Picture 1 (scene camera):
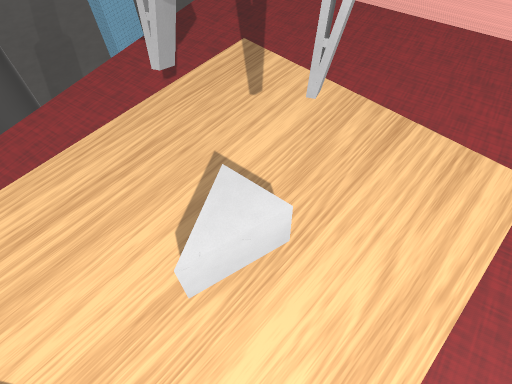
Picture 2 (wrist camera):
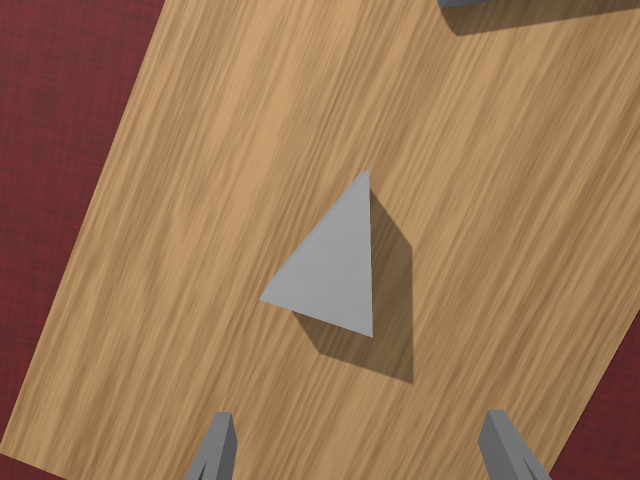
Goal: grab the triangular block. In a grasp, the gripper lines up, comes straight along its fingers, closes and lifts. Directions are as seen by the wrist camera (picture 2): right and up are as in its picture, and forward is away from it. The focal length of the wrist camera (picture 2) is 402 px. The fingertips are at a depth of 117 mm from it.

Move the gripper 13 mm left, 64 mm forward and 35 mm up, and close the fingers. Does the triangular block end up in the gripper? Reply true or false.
true

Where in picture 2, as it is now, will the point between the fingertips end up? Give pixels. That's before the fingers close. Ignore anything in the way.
(315, 283)

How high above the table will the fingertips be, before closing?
36 mm
